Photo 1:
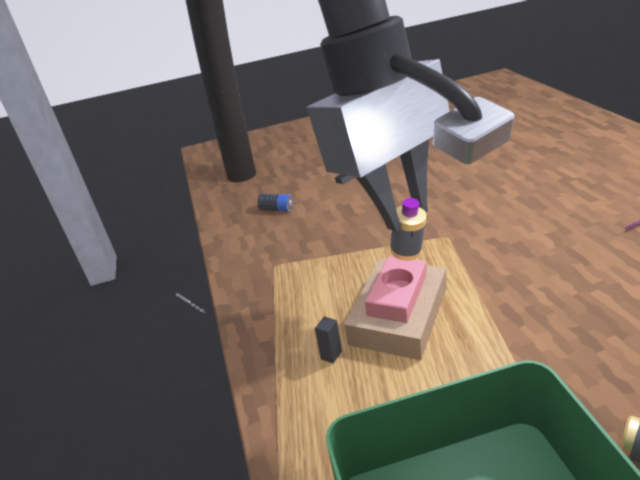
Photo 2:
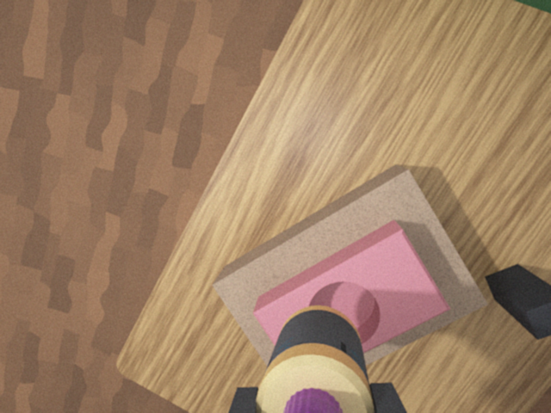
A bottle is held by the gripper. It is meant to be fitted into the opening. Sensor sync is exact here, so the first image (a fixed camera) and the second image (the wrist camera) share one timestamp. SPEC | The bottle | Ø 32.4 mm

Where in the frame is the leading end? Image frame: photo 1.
(405, 251)
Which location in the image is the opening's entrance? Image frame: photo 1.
(397, 278)
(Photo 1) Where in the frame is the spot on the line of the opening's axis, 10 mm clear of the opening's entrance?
(396, 270)
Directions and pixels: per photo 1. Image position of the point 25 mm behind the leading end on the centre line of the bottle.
(407, 233)
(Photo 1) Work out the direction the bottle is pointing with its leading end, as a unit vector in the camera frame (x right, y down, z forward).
[0.01, 0.77, 0.63]
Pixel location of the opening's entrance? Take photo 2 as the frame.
(343, 315)
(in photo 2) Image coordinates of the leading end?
(319, 344)
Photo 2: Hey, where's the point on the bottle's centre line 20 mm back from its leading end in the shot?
(317, 366)
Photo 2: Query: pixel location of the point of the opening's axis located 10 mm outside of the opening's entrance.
(345, 325)
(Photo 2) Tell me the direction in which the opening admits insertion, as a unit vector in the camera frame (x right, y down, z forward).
[0.10, -0.19, 0.98]
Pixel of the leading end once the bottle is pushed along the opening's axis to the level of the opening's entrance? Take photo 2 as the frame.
(318, 311)
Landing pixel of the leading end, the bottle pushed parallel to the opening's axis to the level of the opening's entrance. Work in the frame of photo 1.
(406, 274)
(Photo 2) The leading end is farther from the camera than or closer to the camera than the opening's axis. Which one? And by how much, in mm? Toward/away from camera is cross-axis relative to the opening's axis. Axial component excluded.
3.0 mm closer
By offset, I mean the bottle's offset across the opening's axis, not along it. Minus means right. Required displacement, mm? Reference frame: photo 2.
-11.3 mm
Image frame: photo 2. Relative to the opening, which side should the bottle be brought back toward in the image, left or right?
Right
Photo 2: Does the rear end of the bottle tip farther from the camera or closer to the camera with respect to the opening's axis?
closer
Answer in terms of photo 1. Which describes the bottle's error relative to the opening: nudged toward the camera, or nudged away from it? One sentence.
It's nudged away from the camera.
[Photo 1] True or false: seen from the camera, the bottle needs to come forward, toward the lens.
True
